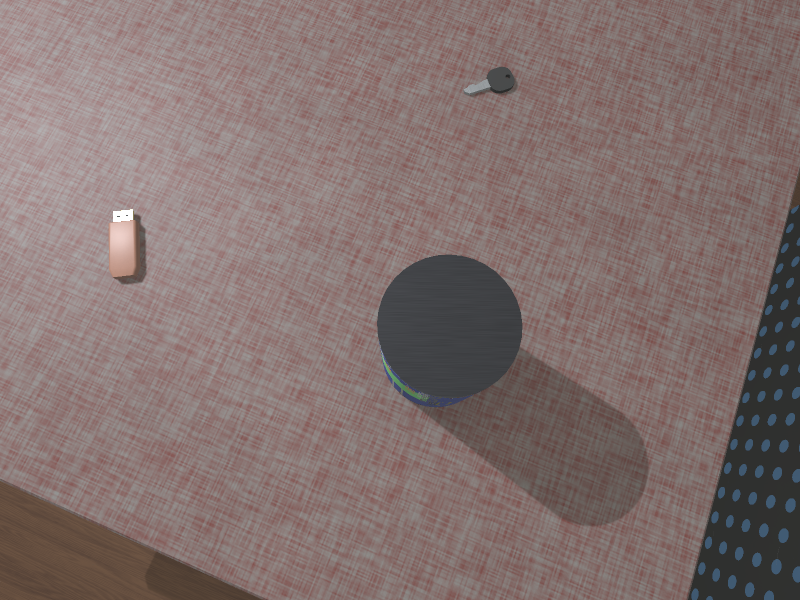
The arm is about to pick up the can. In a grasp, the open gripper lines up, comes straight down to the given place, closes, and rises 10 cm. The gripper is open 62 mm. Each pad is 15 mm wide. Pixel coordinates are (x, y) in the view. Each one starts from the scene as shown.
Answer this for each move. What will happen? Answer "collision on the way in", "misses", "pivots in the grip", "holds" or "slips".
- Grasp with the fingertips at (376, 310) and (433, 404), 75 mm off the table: collision on the way in
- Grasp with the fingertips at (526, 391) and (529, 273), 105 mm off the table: slips
